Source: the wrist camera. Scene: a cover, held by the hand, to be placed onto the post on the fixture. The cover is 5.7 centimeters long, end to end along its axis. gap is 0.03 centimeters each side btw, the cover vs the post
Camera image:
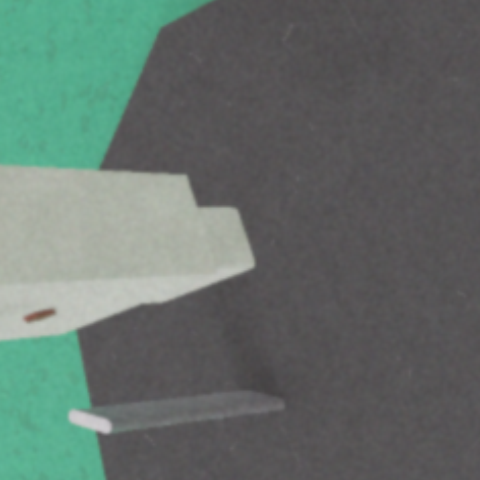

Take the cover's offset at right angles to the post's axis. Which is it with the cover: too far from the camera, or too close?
Too close to the camera, 22 mm.
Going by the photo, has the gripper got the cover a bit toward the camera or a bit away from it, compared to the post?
A bit toward the camera, 22 mm.
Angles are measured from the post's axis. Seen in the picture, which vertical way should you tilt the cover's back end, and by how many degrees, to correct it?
Up, 2°
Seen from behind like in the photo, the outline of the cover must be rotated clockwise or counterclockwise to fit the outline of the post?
clockwise
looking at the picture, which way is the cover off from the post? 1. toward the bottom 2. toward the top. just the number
2
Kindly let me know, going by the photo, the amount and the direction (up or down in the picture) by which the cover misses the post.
Up, 18 mm
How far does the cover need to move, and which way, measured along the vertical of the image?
18 mm toward the bottom
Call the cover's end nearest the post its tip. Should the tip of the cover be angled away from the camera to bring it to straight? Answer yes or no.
no
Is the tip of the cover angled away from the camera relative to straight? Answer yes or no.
yes
